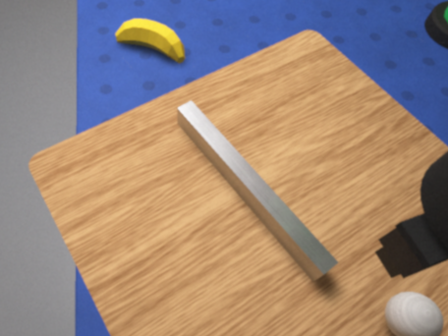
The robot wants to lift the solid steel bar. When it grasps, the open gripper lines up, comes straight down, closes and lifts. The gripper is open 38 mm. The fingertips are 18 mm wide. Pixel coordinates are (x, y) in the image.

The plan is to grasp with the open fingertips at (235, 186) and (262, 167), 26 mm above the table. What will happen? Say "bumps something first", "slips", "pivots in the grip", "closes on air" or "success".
success
